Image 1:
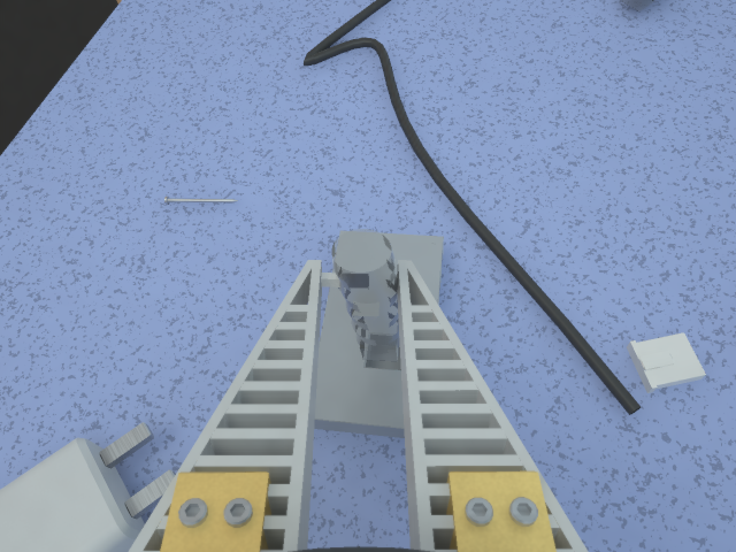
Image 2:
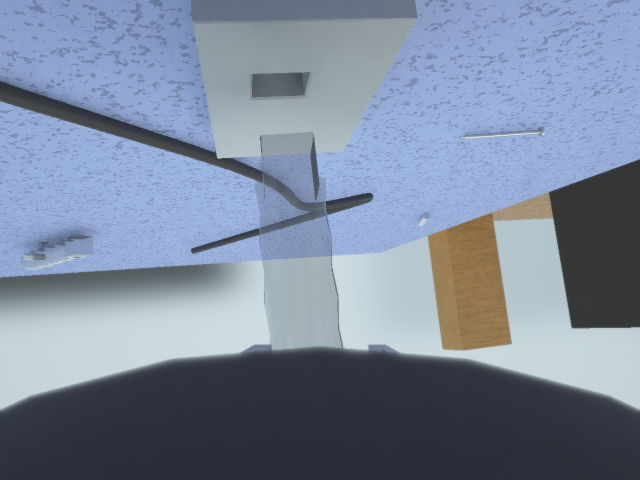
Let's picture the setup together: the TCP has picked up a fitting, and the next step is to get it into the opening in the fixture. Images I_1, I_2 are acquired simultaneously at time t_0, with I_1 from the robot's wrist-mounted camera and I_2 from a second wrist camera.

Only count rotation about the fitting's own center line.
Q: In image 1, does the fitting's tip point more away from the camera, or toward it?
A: away
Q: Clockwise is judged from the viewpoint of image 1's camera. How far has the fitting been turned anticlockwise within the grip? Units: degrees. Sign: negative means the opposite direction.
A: -5
